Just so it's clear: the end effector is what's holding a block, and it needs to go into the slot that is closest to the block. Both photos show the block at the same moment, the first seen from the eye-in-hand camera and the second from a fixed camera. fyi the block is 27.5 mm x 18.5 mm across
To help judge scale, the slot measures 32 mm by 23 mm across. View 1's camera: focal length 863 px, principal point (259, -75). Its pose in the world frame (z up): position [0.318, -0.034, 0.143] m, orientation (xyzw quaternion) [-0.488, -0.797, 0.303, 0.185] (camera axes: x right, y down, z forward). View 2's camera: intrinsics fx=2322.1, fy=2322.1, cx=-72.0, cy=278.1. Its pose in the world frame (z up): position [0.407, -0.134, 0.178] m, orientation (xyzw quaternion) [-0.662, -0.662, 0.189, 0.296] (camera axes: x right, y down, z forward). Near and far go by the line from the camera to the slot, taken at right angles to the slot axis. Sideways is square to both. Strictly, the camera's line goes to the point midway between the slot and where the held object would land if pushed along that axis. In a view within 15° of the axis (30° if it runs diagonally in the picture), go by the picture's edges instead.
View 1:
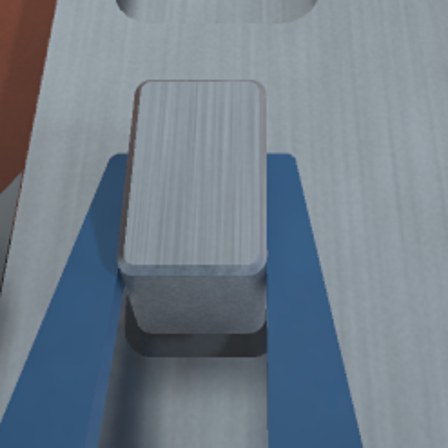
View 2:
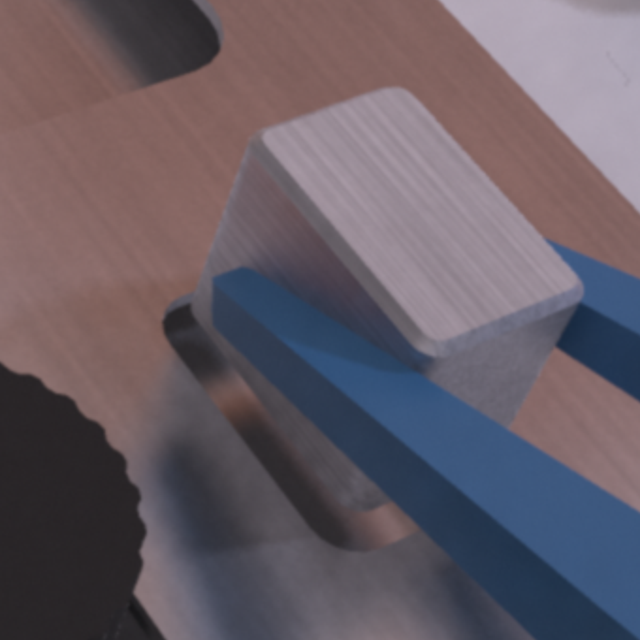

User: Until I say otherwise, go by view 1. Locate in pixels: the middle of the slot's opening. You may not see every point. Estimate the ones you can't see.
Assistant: (206, 245)
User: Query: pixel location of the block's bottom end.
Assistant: (204, 239)
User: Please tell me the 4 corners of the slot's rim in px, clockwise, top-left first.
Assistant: (141, 149), (279, 149), (283, 357), (120, 357)
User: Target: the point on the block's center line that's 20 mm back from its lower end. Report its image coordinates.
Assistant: (197, 180)
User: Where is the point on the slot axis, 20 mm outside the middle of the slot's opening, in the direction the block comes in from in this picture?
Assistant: (199, 188)
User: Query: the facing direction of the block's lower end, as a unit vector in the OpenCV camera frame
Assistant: [0.00, 0.66, 0.75]
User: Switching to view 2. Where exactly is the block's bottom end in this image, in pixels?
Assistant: (339, 380)
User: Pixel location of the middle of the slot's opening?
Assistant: (335, 393)
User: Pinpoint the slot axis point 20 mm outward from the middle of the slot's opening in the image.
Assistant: (397, 255)
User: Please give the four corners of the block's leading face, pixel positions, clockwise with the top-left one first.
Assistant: (192, 310), (328, 258), (490, 452), (350, 513)
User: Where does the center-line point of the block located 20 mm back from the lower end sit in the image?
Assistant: (402, 240)
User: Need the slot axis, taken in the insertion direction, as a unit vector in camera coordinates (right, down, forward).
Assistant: [-0.14, 0.64, 0.75]
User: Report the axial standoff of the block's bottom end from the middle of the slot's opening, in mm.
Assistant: 2 mm
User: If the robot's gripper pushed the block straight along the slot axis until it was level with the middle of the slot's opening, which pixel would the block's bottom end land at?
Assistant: (333, 393)
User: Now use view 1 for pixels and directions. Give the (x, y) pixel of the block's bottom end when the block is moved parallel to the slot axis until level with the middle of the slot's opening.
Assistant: (205, 244)
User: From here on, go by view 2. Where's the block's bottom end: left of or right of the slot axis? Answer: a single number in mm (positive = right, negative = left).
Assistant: 0
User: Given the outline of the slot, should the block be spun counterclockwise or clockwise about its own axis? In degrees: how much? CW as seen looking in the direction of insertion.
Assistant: 0 degrees
